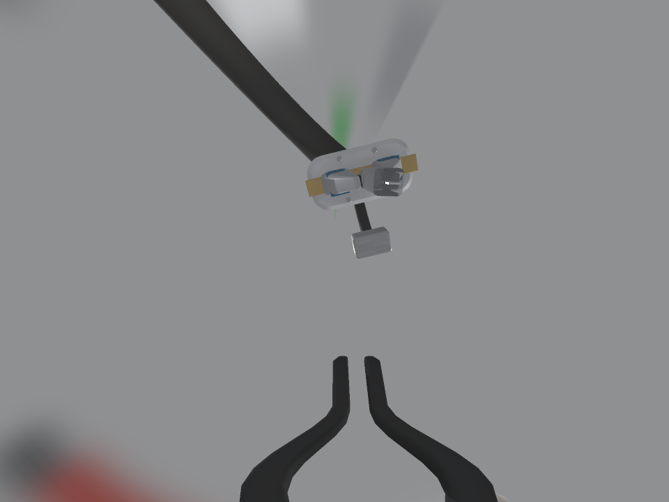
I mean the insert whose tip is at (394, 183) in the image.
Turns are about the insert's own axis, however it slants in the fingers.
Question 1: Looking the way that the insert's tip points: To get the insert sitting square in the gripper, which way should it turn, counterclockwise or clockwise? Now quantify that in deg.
Clockwise, 15 deg
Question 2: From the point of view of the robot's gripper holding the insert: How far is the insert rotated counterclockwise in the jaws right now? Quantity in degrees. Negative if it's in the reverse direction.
15
